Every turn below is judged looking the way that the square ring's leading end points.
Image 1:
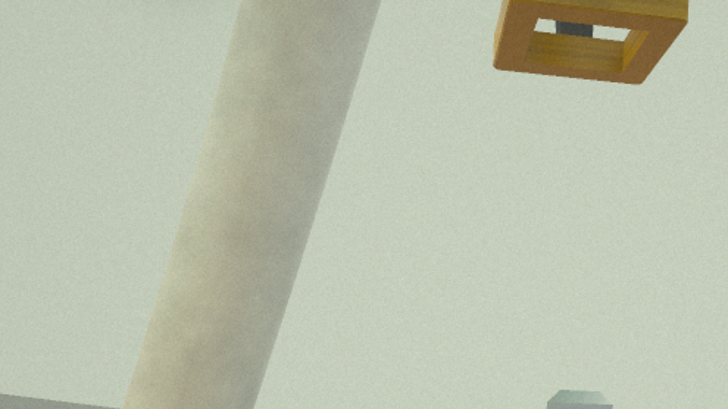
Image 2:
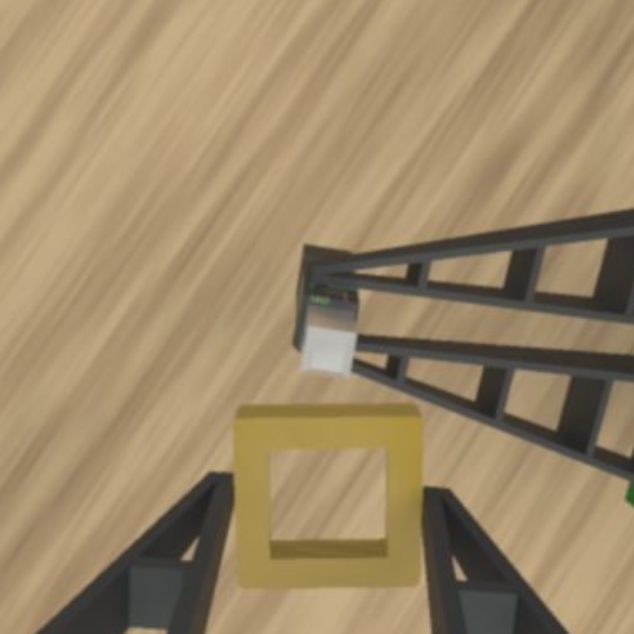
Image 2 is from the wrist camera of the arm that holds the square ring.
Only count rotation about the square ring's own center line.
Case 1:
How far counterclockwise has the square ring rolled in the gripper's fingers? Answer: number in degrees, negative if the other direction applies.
4
